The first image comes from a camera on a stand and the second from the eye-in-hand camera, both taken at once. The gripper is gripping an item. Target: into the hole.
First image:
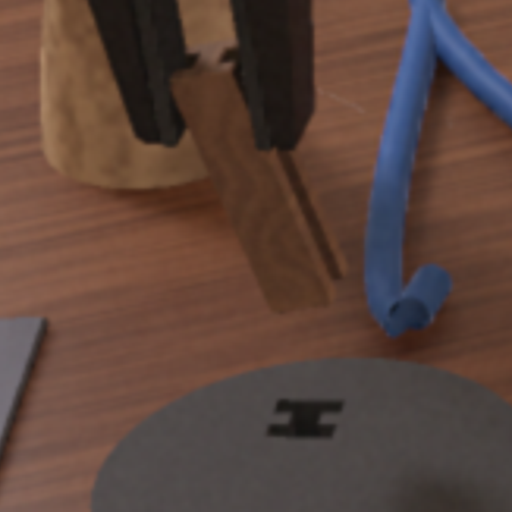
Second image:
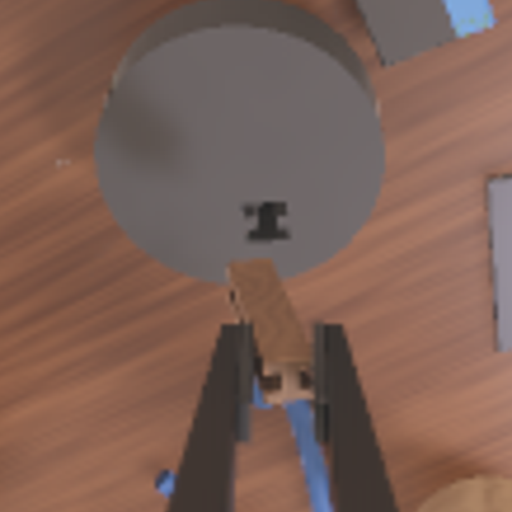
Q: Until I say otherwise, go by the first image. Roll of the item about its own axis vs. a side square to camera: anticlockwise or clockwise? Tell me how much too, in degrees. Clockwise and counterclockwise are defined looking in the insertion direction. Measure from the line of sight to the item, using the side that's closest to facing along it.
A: clockwise, 27°
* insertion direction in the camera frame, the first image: [0.02, 0.79, 0.61]
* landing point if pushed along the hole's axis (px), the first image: (330, 415)
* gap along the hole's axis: 18 mm
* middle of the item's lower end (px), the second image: (249, 278)
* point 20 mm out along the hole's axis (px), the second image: (265, 279)

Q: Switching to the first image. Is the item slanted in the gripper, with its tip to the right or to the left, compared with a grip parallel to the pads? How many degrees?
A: right, 13°

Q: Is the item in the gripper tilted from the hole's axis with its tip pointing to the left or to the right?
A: right
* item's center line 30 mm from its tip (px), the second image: (285, 371)
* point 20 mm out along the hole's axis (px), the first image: (282, 281)
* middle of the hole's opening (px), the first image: (305, 418)
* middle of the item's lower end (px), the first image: (310, 291)
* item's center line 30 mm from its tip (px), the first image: (218, 79)
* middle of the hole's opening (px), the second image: (266, 222)
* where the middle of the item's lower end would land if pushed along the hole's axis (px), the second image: (251, 226)
